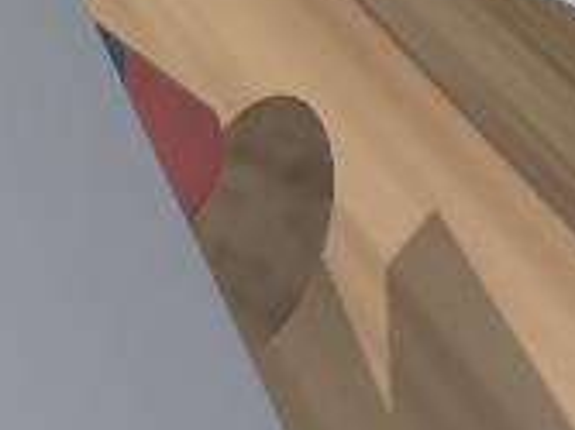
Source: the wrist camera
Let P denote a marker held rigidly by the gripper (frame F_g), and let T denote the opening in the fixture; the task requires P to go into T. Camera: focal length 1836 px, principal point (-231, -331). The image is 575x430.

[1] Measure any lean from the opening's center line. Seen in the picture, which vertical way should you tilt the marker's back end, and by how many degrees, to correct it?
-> Down, 12°
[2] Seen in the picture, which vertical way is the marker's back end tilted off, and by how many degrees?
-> Up, 12°
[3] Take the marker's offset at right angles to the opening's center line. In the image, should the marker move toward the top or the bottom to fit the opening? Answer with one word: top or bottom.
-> bottom
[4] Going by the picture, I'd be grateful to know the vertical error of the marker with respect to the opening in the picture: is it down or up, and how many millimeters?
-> Up, 1.0 mm
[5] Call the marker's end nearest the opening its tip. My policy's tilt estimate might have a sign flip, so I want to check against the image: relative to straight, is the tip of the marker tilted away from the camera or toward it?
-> The tip is tilted away from the camera.
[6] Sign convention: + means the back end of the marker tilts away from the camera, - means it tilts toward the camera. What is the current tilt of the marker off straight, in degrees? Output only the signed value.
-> -7
